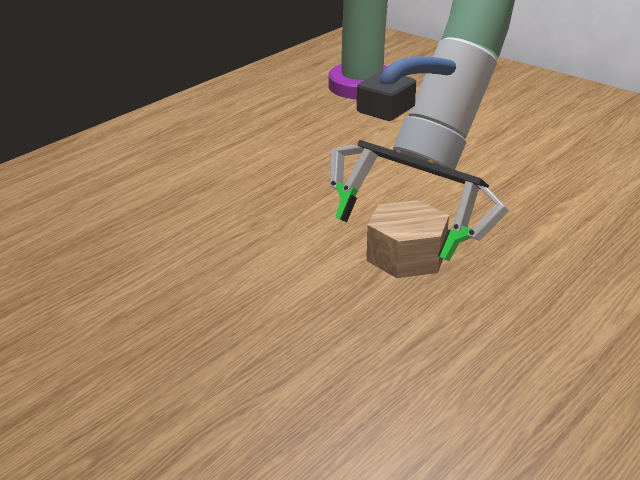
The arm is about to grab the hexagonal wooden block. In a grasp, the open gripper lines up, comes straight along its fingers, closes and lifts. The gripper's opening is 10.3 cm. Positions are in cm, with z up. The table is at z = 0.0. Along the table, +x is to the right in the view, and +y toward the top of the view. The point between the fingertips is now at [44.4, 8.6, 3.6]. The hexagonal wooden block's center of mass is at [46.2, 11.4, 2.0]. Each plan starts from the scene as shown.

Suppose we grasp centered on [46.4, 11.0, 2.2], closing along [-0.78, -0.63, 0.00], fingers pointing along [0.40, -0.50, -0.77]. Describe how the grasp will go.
It's held firmly, and lifts cleanly.

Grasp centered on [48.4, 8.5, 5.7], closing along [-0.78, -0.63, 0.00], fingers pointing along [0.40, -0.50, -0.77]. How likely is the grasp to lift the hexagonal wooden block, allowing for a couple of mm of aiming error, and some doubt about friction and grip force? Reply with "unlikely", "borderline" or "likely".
unlikely

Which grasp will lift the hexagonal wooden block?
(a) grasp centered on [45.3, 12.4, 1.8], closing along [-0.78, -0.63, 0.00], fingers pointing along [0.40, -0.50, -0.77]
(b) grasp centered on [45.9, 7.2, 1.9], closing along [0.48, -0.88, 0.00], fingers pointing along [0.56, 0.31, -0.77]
(a)

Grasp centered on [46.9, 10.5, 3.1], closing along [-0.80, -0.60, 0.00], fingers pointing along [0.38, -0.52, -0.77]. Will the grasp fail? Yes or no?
No

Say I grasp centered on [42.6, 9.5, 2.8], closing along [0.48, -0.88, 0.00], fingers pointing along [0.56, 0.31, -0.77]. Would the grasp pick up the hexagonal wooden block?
No.

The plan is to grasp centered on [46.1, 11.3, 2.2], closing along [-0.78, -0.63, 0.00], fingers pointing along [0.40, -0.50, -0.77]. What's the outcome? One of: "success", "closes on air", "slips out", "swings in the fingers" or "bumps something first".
success
